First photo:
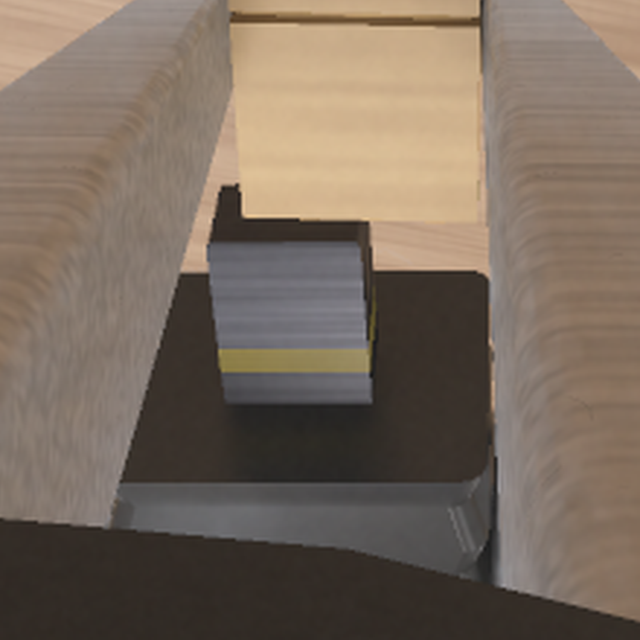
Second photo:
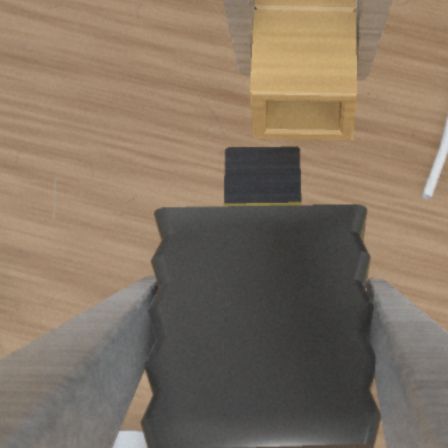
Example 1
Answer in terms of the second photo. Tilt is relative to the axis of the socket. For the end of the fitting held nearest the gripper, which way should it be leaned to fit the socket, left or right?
left

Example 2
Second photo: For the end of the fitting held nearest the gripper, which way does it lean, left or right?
right

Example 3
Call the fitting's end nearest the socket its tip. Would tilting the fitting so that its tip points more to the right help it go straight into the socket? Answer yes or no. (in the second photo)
yes

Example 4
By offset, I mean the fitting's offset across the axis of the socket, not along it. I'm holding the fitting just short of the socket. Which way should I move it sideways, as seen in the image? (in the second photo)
Right.

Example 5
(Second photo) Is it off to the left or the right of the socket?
left

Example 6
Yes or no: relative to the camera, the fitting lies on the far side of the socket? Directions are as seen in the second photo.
Yes

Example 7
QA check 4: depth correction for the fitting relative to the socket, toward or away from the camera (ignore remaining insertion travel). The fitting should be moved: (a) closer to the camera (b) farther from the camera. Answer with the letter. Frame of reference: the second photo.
a

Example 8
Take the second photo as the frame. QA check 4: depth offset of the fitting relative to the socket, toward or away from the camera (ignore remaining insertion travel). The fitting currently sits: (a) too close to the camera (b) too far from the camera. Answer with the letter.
b
